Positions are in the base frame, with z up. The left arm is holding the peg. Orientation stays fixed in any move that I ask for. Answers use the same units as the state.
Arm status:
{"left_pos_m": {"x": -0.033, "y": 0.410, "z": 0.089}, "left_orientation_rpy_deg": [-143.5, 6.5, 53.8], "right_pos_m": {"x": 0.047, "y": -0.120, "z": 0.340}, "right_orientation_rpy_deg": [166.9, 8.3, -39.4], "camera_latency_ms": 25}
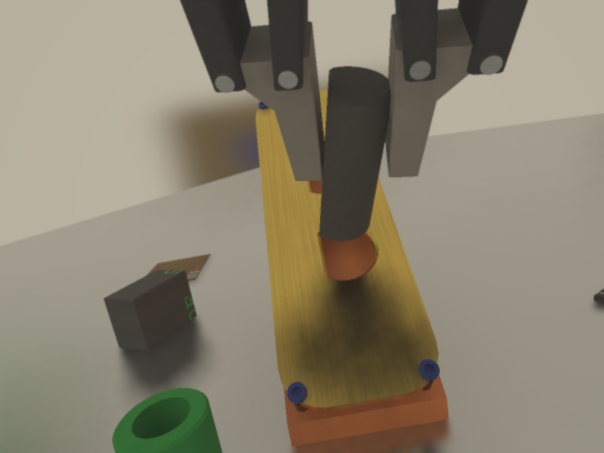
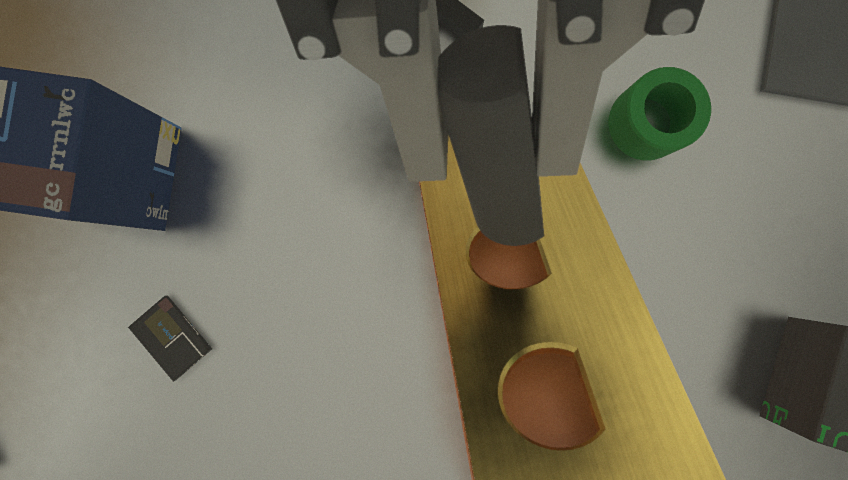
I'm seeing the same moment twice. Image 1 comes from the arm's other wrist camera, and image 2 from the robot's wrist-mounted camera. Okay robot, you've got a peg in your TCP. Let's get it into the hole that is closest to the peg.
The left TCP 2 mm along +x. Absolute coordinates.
{"x": -0.031, "y": 0.410, "z": 0.089}
